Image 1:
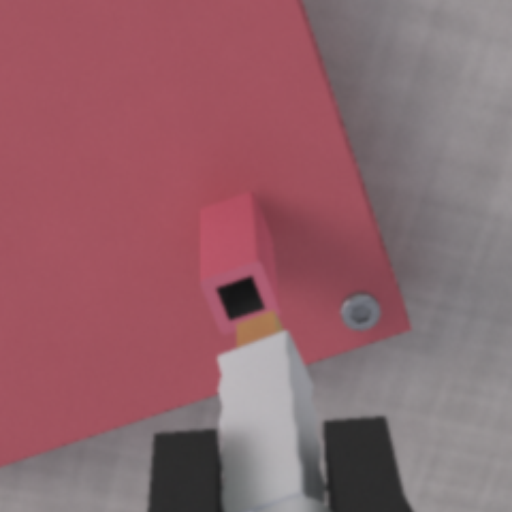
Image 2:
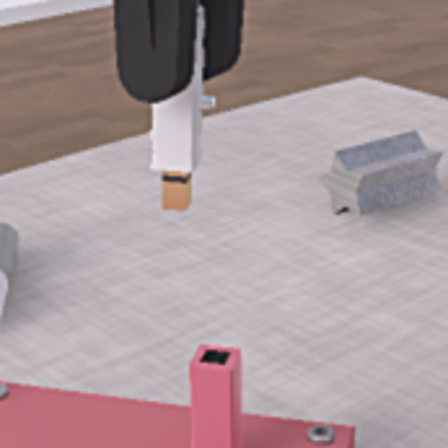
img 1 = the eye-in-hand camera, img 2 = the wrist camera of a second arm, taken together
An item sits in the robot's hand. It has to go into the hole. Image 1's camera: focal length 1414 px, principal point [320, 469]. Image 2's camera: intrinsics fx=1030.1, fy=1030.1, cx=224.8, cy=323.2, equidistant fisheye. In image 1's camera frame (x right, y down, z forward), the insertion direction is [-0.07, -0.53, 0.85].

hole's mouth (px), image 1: [240, 298]
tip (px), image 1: [263, 332]
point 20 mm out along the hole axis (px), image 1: [245, 384]
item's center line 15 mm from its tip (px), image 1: [269, 418]
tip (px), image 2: [177, 205]
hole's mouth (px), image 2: [215, 357]
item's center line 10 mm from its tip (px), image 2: [177, 145]
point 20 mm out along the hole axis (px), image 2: [213, 244]
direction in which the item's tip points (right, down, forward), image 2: [-0.02, 0.87, 0.50]
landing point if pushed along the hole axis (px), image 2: [182, 340]
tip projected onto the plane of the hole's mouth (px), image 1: [254, 233]

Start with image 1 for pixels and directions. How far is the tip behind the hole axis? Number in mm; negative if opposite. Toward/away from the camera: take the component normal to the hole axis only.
-7.7

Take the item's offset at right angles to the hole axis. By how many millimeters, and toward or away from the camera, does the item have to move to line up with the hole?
7.7 mm away from the camera.

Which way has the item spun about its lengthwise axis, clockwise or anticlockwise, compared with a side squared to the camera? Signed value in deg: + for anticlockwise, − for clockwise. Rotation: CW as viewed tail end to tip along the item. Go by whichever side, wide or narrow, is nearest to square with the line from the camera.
18.8

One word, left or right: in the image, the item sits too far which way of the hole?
right

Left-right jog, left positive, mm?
2.0 mm

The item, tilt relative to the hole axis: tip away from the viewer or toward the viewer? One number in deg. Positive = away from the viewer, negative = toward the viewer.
-2.7

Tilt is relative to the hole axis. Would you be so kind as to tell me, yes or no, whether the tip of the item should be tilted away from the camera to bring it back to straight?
Yes

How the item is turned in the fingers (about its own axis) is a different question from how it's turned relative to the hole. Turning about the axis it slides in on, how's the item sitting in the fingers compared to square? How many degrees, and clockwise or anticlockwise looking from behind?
18.7 degrees anticlockwise

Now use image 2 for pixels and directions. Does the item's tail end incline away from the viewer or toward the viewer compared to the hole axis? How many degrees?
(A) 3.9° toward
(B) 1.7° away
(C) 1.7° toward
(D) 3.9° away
C

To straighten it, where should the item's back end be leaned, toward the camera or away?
It should be leaned away from the camera.
